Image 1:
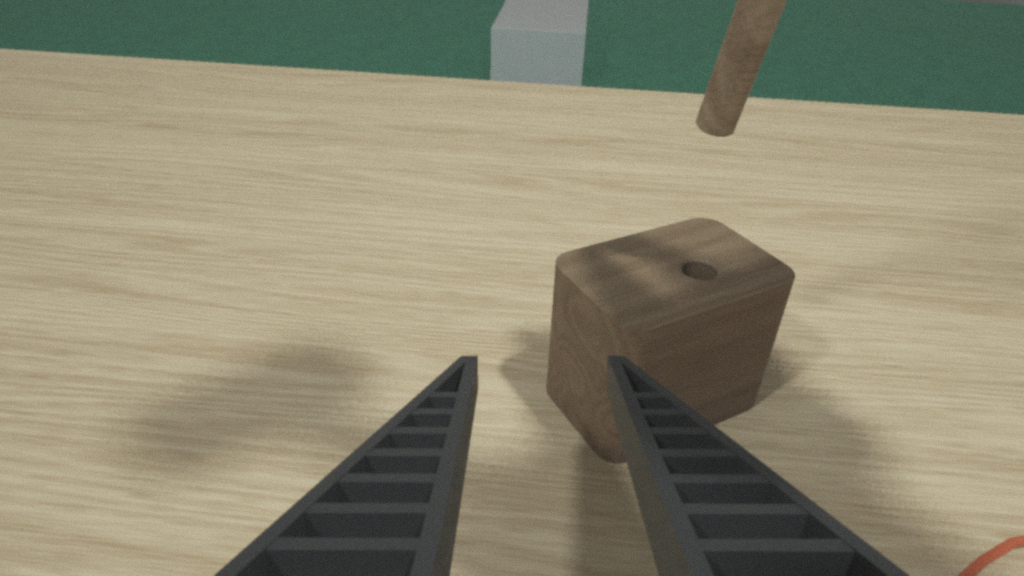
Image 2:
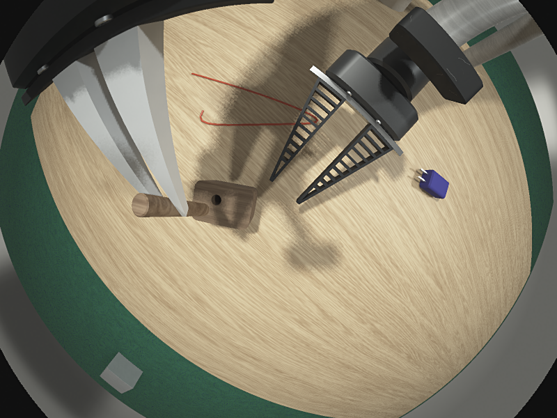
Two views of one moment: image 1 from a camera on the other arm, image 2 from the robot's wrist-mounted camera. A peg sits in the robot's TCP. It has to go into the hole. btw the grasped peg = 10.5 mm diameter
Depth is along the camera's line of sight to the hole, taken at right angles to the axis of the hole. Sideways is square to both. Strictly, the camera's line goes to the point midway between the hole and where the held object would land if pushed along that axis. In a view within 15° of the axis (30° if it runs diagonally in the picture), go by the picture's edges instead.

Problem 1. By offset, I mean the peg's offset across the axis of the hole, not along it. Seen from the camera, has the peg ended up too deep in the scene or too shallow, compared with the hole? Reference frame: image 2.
Too shallow
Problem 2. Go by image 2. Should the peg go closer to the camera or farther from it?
Farther
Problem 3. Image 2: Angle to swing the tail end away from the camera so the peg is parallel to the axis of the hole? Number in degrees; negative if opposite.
4
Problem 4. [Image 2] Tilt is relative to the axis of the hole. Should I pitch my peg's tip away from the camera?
No.
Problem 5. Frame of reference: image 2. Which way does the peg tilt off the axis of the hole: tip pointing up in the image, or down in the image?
down
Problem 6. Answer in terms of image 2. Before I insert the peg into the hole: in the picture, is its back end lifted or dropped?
Lifted
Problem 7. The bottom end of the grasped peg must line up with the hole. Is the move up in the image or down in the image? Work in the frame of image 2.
up
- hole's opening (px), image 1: [700, 268]
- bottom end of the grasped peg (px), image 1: [714, 128]
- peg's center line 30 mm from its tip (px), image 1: [756, 14]
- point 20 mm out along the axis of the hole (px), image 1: [713, 209]
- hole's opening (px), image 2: [215, 200]
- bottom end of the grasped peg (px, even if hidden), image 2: [203, 209]
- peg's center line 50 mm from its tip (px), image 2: [174, 207]
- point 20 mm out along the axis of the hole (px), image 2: [209, 202]
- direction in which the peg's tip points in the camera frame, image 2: [-0.04, 0.04, 1.00]
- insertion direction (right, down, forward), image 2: [-0.03, -0.13, 0.99]
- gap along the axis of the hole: 43.5 mm
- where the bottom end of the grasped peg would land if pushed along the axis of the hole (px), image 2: [218, 203]
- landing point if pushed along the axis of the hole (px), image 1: [685, 266]
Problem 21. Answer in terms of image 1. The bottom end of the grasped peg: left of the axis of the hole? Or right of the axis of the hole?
left
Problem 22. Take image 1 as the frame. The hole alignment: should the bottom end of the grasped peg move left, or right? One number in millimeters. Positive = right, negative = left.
4.3
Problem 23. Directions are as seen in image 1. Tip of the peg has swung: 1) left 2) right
1
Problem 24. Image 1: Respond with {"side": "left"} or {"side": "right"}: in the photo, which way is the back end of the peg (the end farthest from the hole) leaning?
{"side": "right"}
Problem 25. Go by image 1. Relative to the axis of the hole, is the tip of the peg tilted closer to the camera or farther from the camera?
farther
